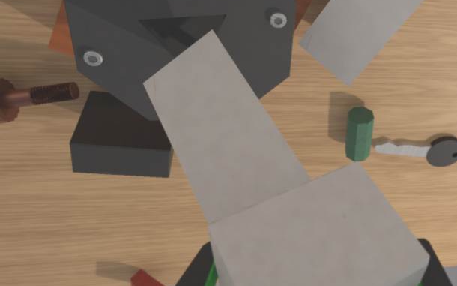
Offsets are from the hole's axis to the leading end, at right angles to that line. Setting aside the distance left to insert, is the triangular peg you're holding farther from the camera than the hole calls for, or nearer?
Farther
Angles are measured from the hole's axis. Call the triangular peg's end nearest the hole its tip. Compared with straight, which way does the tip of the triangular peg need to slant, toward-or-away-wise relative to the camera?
Away from the camera
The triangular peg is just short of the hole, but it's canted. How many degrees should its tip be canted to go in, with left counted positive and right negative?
-23.0°
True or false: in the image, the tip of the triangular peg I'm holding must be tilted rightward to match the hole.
True
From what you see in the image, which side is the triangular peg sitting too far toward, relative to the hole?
The right
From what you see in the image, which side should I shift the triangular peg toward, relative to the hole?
The left
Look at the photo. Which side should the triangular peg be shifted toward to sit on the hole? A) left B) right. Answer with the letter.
A
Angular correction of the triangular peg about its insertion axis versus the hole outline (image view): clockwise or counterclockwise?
clockwise
